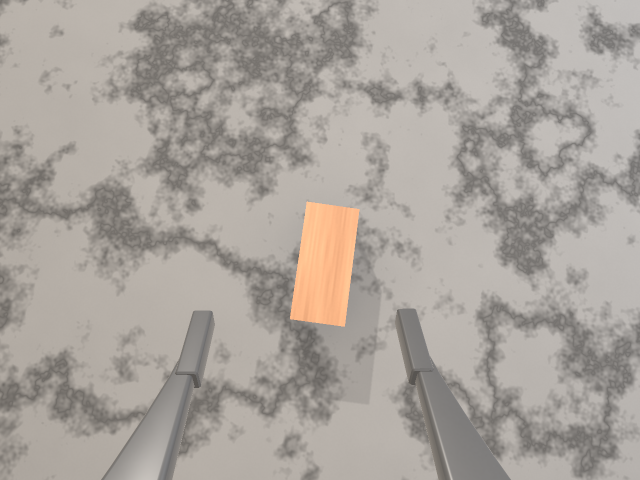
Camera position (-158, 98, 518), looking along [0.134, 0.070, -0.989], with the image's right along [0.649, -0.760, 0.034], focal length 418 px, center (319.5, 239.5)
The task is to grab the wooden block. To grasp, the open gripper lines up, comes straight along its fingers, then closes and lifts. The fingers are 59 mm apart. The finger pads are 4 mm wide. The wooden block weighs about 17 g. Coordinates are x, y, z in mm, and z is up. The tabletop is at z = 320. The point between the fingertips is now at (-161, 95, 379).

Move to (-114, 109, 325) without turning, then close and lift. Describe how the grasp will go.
It's held firmly, and lifts cleanly.
